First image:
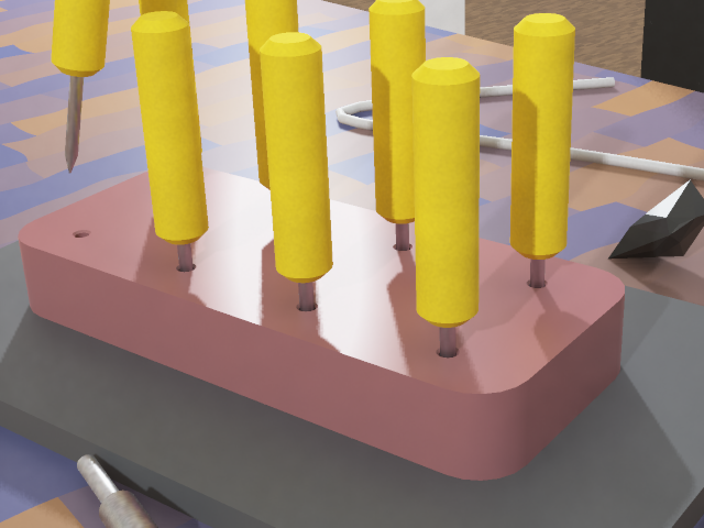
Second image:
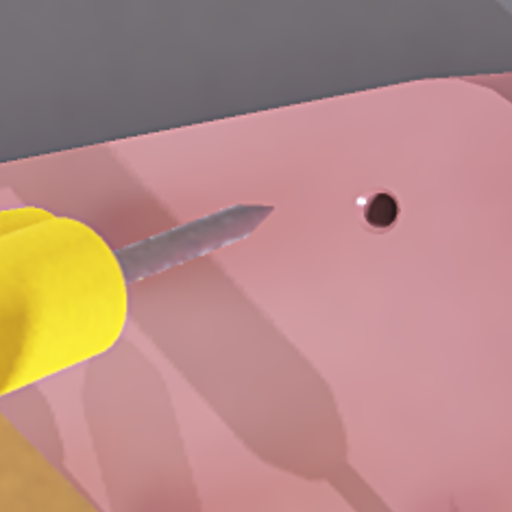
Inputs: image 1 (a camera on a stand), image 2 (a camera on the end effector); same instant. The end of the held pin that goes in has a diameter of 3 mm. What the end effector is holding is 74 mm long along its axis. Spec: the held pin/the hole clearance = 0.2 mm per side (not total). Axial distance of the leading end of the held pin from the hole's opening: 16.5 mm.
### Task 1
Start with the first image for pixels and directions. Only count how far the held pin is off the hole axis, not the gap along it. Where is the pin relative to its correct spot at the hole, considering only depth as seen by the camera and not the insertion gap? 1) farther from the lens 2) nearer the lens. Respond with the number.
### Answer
2

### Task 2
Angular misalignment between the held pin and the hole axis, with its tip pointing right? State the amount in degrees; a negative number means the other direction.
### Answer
-12

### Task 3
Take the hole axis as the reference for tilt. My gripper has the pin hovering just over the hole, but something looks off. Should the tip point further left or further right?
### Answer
Further right.

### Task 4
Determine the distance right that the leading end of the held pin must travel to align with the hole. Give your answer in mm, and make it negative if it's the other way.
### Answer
1

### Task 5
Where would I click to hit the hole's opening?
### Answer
[81, 233]

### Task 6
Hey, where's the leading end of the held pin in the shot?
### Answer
[70, 173]

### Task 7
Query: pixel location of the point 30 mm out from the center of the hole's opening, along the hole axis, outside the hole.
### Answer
[63, 113]

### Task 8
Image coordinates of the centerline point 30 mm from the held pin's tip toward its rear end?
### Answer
[79, 46]

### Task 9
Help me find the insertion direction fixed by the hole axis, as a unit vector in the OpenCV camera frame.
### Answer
[0.04, 0.90, 0.43]

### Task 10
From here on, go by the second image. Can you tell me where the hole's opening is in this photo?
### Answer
[377, 211]

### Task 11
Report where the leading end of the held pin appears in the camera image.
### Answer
[272, 208]

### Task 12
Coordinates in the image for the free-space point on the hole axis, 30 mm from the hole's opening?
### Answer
[207, 243]

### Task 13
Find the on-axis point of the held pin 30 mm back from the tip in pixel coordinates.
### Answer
[38, 300]

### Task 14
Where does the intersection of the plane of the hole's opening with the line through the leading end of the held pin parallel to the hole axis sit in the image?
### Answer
[360, 193]

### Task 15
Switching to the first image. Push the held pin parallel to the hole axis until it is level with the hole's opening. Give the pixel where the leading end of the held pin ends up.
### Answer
[79, 237]
